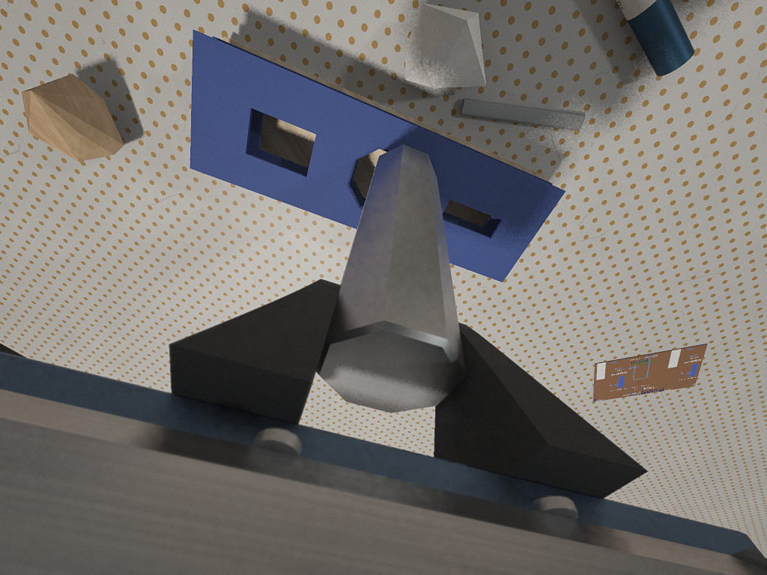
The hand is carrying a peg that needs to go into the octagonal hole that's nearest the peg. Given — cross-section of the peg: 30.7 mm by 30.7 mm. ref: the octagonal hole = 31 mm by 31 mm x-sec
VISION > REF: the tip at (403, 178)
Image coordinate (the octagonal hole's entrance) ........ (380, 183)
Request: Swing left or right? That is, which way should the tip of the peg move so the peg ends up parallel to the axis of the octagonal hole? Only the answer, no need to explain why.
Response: Left
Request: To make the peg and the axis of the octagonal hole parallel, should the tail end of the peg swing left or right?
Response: Right
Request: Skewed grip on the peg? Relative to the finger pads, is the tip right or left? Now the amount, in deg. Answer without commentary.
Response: Left, 1 degree
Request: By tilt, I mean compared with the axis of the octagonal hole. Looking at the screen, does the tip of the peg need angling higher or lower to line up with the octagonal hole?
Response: Lower
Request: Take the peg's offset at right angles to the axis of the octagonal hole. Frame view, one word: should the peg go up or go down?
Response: down
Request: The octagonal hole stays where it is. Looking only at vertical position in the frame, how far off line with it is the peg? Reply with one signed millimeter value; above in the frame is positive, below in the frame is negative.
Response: +4 mm
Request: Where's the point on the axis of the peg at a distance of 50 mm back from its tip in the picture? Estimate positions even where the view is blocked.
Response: (400, 226)
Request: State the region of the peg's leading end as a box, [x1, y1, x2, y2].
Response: [375, 147, 432, 205]
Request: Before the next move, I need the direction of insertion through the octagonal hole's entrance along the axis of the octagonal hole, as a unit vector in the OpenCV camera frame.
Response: [0.04, -0.53, 0.85]
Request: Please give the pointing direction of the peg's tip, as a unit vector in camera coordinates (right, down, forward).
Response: [0.08, -0.64, 0.76]
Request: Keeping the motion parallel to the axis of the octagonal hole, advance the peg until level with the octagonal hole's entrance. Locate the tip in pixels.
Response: (403, 177)
